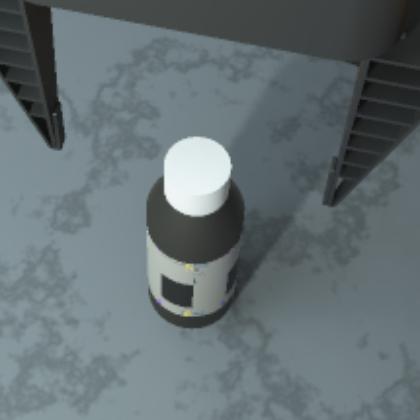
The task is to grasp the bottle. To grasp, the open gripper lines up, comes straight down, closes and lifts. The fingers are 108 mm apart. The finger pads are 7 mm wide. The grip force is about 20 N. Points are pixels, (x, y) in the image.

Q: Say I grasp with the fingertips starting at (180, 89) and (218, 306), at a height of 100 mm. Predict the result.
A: It's held firmly, and lifts cleanly.
